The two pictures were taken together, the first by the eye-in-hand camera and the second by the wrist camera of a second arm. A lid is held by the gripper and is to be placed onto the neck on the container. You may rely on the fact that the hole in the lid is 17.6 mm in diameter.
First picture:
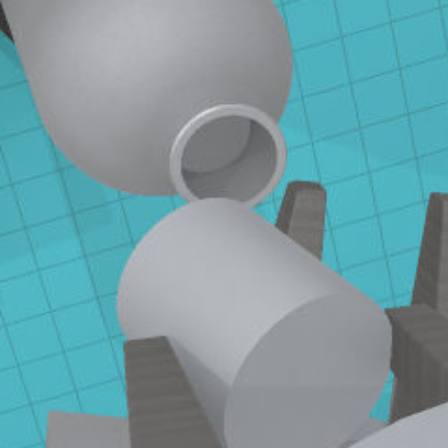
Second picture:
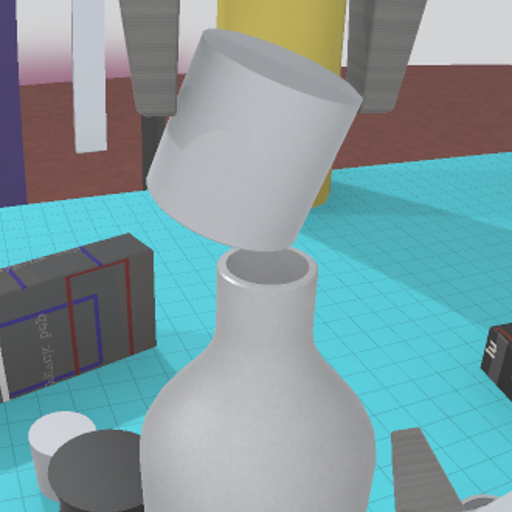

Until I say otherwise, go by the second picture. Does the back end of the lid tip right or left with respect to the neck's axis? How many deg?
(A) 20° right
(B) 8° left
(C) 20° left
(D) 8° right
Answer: A

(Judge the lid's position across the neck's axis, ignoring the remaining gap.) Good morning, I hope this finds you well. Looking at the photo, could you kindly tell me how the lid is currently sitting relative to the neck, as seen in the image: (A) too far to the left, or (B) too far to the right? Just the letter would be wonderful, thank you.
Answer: A

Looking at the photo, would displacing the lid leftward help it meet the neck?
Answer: No

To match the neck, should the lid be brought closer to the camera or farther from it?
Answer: Farther

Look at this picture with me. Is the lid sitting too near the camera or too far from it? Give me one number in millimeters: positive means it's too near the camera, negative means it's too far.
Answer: +10 mm

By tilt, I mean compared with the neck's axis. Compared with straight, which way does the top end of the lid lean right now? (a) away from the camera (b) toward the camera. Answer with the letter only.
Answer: b
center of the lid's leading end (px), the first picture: (193,277)
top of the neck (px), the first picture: (229,161)
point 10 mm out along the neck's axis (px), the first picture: (253,193)
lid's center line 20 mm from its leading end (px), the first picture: (304,378)
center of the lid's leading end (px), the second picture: (222,206)
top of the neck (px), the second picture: (267,264)
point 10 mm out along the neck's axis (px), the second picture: (270,205)
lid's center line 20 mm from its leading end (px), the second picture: (280,72)
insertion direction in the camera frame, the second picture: [-0.06, 0.91, 0.40]
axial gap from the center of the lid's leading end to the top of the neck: 14 mm
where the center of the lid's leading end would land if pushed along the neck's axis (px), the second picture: (220,294)
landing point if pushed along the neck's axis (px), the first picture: (165,225)

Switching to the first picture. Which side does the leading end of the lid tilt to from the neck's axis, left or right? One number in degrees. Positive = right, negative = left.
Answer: -19

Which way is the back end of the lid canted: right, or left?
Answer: It's canted right.
